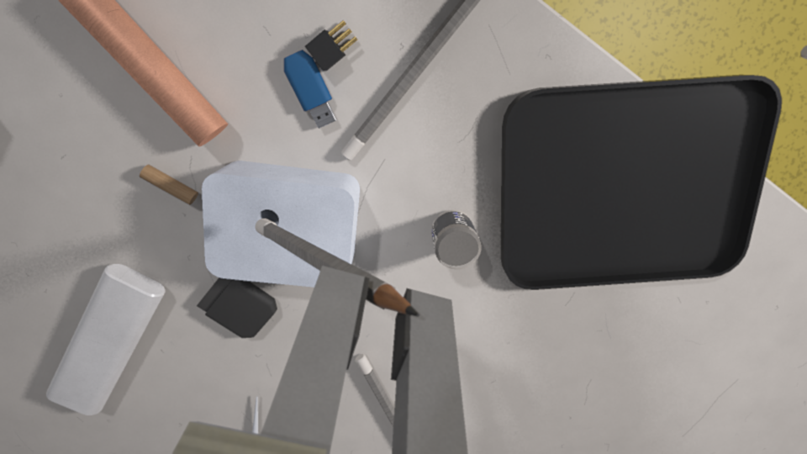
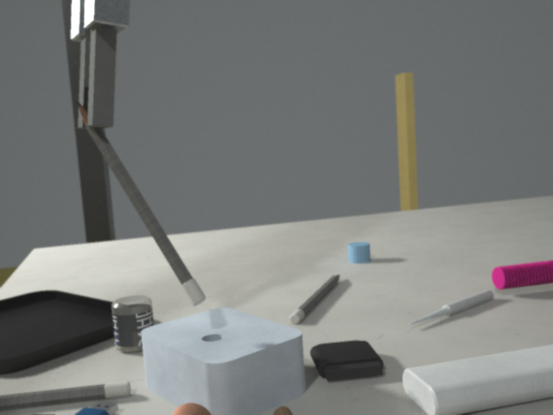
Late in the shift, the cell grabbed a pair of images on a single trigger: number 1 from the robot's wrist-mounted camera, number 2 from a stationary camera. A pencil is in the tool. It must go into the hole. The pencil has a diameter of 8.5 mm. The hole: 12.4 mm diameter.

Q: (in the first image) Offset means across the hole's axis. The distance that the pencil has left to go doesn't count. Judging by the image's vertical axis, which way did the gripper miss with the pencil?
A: Up
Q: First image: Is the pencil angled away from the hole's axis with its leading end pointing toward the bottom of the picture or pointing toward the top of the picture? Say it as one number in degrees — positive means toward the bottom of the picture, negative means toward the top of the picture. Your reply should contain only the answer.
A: 8
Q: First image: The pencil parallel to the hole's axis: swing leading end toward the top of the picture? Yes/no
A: yes
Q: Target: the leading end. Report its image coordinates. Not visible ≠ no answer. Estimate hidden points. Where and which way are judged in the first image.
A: (262, 226)
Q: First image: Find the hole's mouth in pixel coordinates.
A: (268, 219)
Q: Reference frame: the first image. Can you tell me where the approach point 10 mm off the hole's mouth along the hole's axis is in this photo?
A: (263, 225)
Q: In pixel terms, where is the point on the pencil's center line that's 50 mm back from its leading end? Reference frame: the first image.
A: (294, 244)
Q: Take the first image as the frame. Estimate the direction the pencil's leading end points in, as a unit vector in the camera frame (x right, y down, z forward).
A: [-0.57, -0.16, 0.81]
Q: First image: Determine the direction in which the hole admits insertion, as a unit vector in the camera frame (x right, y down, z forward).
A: [-0.03, -0.36, 0.93]
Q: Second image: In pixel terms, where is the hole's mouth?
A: (212, 337)
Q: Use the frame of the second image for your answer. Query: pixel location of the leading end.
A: (200, 302)
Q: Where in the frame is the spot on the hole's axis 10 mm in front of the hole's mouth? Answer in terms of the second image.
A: (211, 320)
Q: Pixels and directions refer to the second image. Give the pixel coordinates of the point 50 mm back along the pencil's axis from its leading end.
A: (155, 229)
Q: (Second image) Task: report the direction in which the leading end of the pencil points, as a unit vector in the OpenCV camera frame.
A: [0.54, 0.82, -0.17]
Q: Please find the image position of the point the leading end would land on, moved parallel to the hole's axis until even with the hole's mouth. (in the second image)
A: (203, 338)
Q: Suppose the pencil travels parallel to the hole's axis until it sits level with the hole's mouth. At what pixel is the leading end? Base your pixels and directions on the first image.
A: (273, 213)
